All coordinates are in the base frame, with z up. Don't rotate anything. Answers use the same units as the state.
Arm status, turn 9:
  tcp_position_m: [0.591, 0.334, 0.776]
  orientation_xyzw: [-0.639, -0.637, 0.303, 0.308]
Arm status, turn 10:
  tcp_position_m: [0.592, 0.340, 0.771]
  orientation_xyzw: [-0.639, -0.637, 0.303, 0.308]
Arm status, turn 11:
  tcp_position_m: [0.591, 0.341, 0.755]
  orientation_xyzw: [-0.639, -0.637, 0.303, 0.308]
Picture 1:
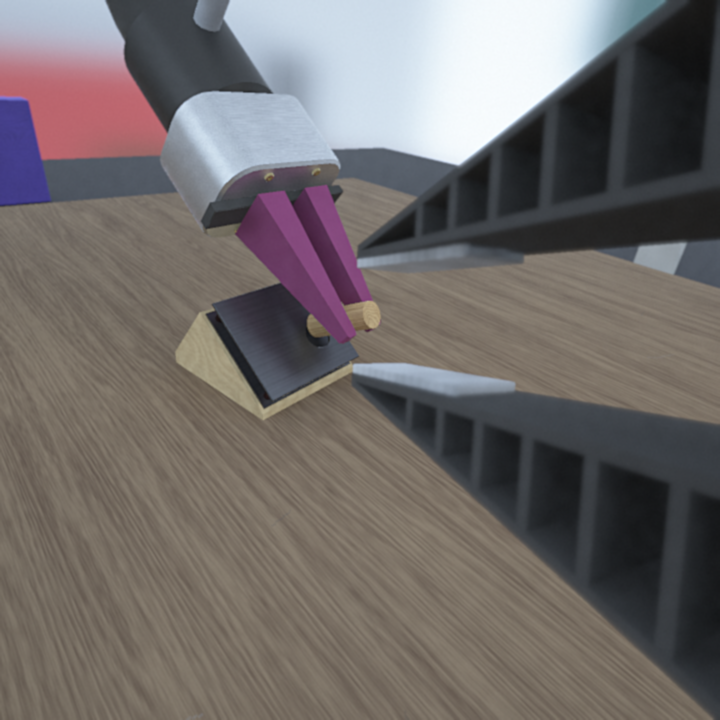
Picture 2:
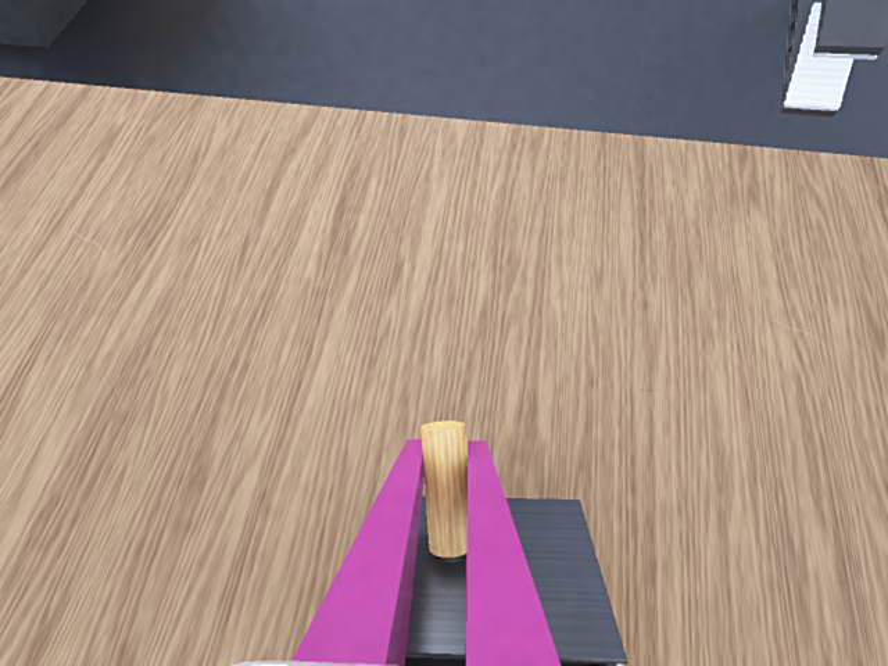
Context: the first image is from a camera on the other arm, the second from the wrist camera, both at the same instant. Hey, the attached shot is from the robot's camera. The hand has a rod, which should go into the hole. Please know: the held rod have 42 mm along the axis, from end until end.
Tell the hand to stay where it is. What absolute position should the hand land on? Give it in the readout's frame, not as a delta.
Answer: [0.591, 0.341, 0.755]

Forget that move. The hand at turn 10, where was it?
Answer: [0.592, 0.340, 0.771]
